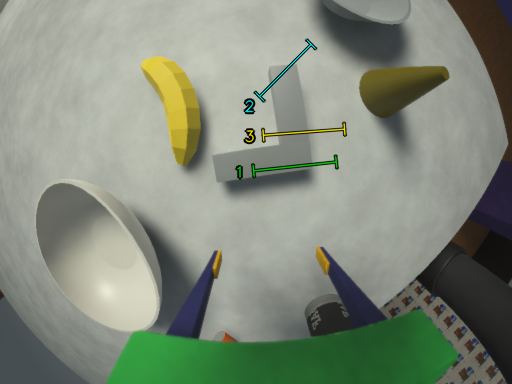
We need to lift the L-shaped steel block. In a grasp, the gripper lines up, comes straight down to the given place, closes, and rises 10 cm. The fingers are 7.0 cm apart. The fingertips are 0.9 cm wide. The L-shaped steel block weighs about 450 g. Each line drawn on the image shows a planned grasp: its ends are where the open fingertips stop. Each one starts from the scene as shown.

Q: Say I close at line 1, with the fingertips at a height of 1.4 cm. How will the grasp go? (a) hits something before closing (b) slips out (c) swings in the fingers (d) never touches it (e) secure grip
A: a

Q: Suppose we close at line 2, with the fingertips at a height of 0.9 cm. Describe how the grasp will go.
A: It slips out as the fingers close.
